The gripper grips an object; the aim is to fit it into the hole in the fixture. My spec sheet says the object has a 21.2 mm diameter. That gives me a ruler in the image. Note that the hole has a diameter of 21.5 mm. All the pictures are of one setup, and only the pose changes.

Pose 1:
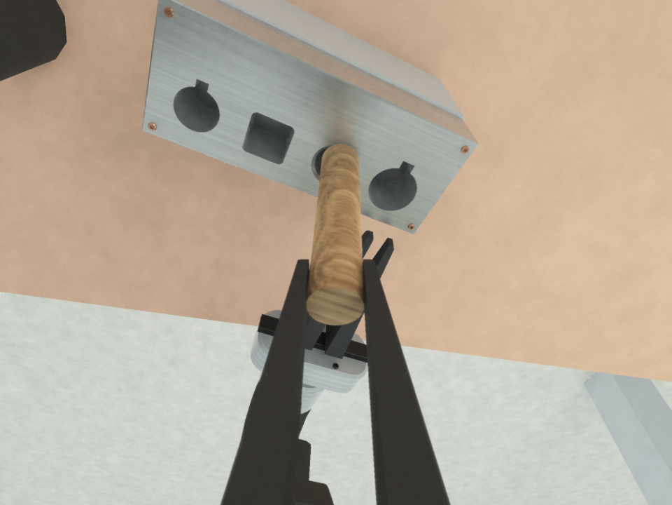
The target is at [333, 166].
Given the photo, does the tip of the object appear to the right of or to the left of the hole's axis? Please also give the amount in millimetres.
4.2 mm right

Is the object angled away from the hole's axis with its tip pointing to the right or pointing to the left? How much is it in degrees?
1 deg right

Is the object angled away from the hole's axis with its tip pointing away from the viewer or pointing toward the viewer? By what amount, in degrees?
2 deg toward
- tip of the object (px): [340, 161]
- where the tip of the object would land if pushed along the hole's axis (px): [340, 160]

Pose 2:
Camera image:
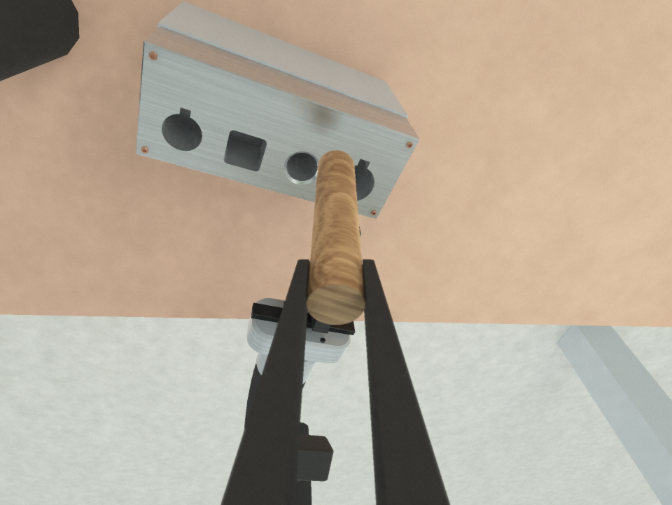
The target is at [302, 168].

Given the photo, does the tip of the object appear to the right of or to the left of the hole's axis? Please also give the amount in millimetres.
21.1 mm right

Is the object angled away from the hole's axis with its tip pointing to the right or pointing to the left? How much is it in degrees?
6 deg right

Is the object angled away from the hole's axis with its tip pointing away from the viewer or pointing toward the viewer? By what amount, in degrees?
2 deg away
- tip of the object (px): [336, 167]
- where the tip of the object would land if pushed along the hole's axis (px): [329, 138]

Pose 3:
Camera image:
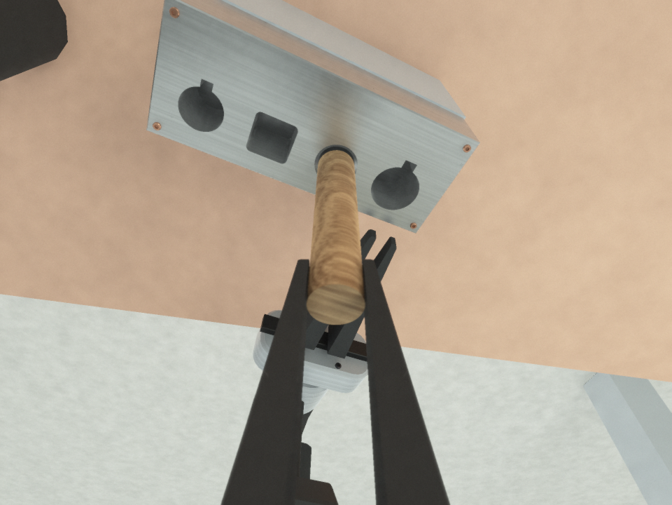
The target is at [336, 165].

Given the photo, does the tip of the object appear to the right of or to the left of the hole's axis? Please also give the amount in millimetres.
0.0 mm

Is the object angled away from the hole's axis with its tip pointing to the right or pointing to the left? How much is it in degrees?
0 deg

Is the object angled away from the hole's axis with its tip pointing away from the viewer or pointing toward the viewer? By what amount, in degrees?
0 deg
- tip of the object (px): [336, 167]
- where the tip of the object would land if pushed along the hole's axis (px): [336, 165]

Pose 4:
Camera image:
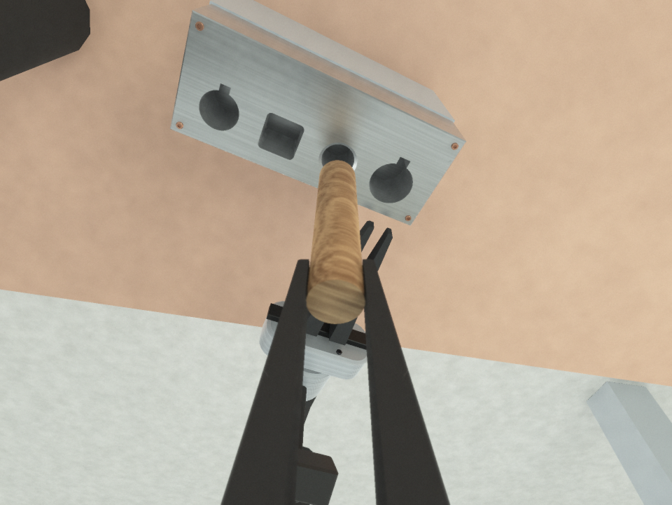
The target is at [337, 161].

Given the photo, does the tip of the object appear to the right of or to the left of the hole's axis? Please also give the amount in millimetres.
0.2 mm left

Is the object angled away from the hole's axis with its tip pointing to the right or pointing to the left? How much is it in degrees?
0 deg

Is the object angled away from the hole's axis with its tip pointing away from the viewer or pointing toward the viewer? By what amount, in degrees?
2 deg away
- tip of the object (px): [337, 177]
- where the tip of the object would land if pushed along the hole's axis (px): [337, 157]

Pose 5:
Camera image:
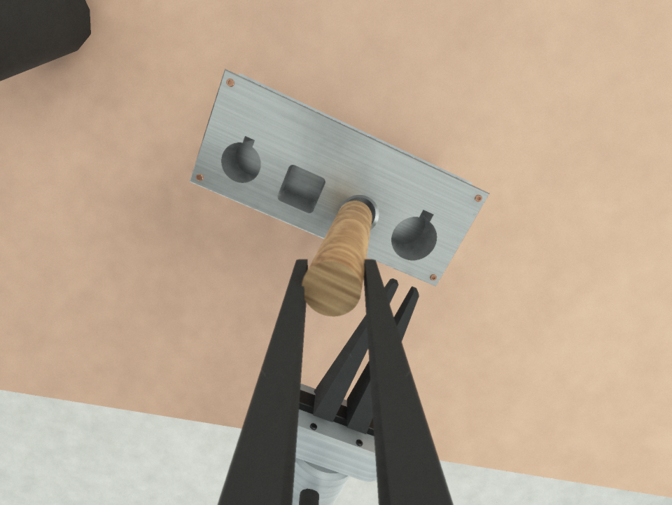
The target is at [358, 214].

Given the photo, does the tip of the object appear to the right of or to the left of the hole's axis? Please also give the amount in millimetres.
2.9 mm left

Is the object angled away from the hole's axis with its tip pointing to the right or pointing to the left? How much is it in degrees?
7 deg right

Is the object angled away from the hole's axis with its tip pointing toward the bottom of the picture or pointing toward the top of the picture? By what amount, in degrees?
0 deg
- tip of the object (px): [354, 217]
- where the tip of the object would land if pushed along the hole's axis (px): [354, 215]

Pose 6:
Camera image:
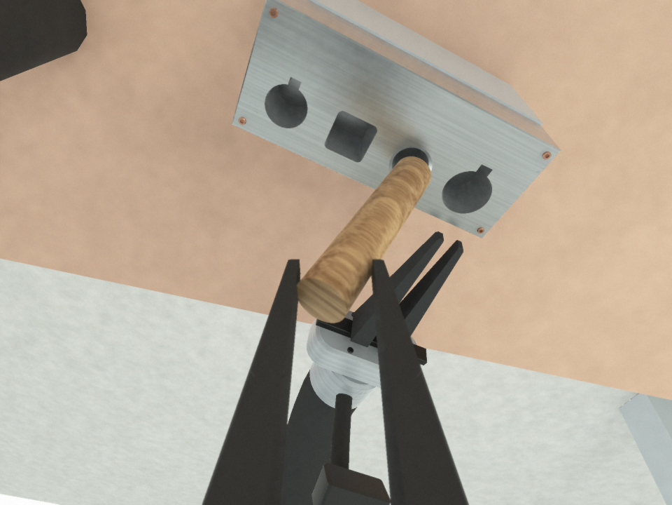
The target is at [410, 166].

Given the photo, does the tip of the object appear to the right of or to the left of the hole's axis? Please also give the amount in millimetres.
0.7 mm right

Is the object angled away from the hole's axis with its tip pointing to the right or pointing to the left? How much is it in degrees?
21 deg right
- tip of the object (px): [412, 174]
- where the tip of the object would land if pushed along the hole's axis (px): [411, 163]

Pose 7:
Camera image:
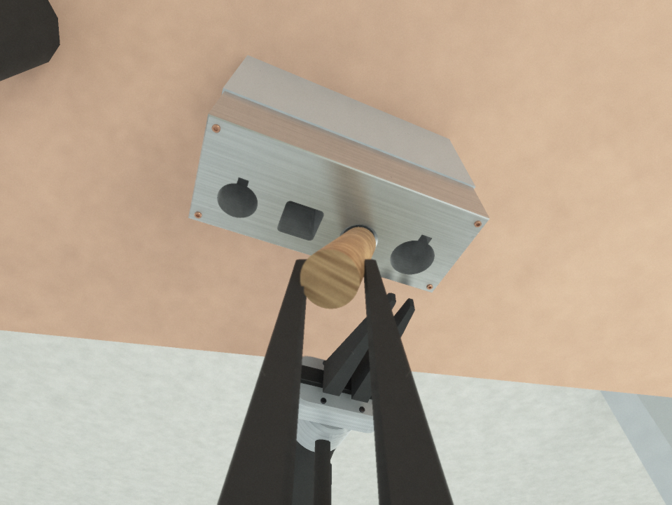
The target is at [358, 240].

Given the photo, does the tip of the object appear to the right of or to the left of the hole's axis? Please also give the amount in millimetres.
0.2 mm right

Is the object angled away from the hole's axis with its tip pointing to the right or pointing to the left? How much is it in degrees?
6 deg right

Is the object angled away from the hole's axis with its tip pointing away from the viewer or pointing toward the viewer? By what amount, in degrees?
32 deg away
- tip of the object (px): [358, 244]
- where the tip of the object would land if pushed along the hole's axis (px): [358, 236]

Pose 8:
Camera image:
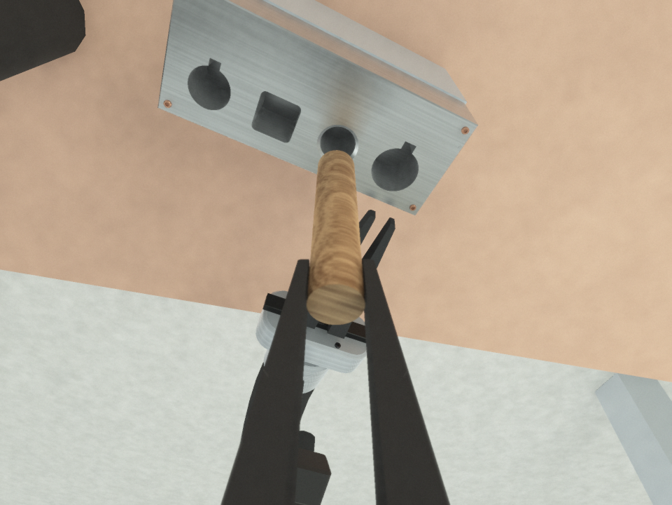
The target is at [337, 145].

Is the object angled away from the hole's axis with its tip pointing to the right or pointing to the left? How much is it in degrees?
2 deg left

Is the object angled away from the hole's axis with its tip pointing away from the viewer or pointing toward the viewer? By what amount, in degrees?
0 deg
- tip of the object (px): [336, 167]
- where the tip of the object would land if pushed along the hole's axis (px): [337, 154]
